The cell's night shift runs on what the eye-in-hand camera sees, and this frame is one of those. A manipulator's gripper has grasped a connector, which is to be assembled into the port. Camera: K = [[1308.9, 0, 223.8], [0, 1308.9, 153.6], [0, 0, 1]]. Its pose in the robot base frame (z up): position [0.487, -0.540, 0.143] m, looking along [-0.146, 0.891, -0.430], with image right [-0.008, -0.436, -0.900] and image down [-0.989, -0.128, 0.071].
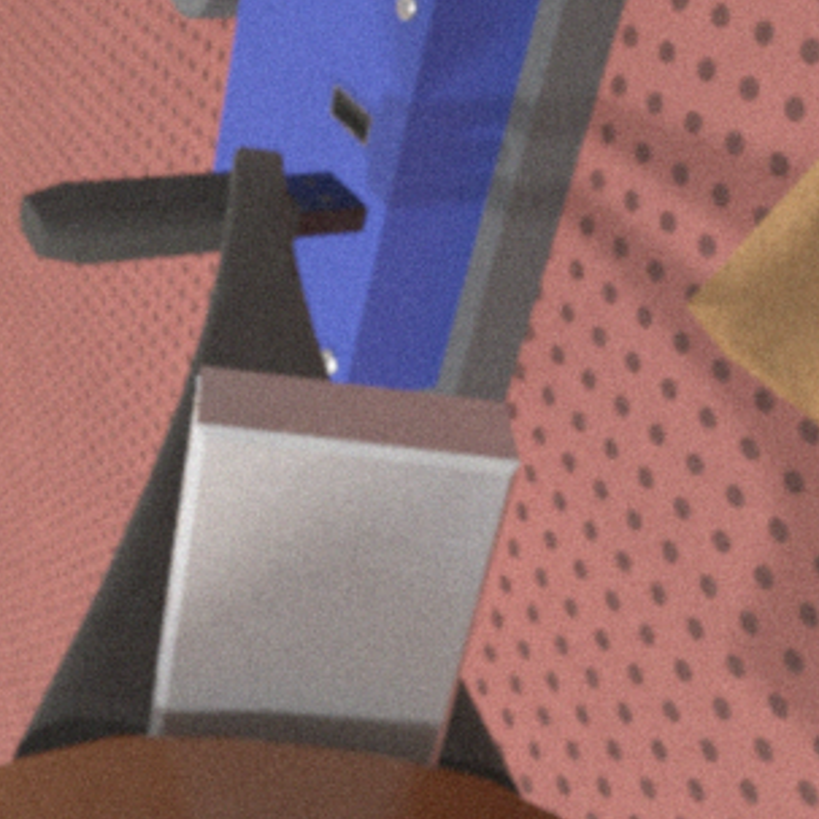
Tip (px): (347, 201)
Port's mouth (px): (350, 114)
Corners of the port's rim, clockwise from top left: (335, 86), (371, 117), (365, 144), (330, 112)
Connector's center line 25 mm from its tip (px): (199, 212)
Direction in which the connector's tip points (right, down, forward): [0.90, -0.05, 0.44]
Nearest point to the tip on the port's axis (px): (270, 120)
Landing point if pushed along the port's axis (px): (433, 192)
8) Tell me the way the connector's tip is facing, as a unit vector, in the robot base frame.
[-0.02, 0.01, -1.00]
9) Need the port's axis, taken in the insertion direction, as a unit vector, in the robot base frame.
[0.00, 0.00, -1.00]
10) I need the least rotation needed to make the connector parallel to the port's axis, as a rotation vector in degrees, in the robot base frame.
[-1, -1, 0]
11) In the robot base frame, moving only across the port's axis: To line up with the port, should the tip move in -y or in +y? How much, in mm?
25.2 mm +y
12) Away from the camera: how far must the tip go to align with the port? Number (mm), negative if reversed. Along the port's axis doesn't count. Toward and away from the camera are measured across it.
+23.2
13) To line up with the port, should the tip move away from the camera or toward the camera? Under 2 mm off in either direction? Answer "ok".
Away
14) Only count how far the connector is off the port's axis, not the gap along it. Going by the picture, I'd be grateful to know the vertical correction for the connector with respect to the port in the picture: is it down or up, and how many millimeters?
Up, 13.9 mm
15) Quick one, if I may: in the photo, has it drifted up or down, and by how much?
Down, 13.9 mm
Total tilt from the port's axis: 1.3°
